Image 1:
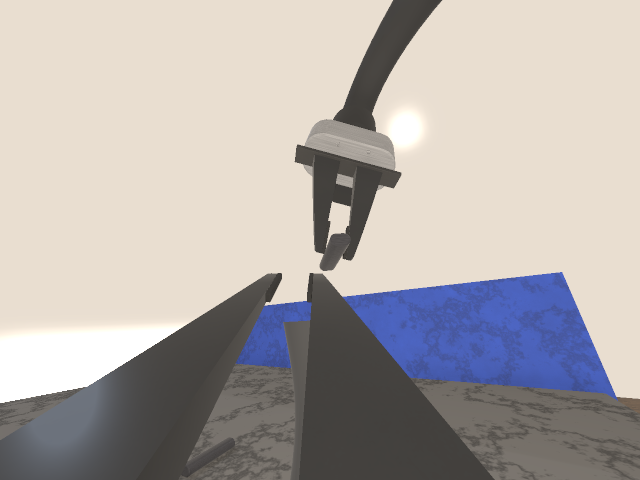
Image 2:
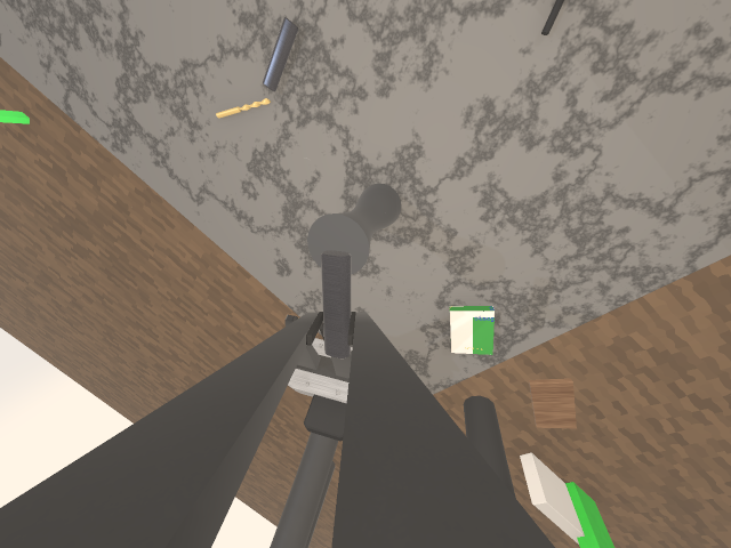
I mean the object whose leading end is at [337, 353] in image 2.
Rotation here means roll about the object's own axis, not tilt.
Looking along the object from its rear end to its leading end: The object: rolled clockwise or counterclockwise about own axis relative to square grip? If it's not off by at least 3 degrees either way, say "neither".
clockwise
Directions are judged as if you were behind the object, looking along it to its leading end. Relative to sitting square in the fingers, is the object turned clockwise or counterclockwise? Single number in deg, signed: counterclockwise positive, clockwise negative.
-19
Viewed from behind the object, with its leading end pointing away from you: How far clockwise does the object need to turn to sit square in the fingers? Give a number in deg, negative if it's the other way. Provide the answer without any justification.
-19
